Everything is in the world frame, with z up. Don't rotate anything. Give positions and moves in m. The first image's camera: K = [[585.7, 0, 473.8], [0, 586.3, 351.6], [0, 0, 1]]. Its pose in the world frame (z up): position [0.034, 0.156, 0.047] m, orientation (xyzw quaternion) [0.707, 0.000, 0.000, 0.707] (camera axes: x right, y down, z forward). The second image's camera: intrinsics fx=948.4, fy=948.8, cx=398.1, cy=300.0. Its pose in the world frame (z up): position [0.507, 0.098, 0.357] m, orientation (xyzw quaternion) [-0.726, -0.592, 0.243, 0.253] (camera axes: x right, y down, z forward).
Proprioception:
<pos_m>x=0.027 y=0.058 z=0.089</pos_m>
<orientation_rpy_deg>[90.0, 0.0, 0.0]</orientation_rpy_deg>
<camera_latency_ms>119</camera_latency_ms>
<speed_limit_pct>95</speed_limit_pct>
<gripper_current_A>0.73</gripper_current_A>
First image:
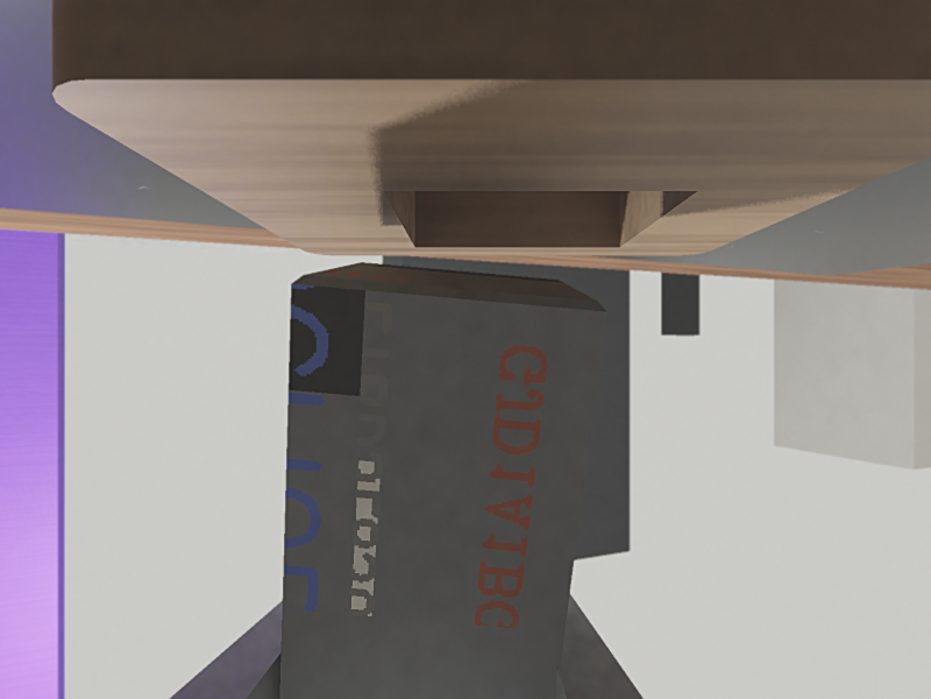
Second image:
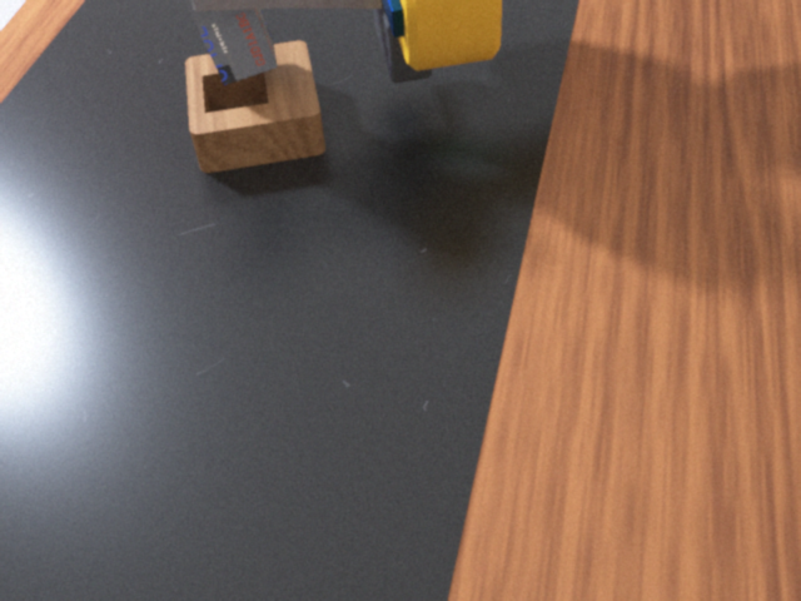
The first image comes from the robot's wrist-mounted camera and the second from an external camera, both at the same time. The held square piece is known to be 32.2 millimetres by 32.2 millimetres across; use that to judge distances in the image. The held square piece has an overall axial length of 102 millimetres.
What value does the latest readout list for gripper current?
0.73 A
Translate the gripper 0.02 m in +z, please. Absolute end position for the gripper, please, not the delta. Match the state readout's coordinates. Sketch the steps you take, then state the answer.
Now at x=0.027 y=0.058 z=0.089
Move by x=0.000 y=0.000 z=0.020
x: 0.027 + 0.000 = 0.027
y: 0.058 + 0.000 = 0.058
z: 0.089 + 0.020 = 0.109
Answer: x=0.027 y=0.058 z=0.109
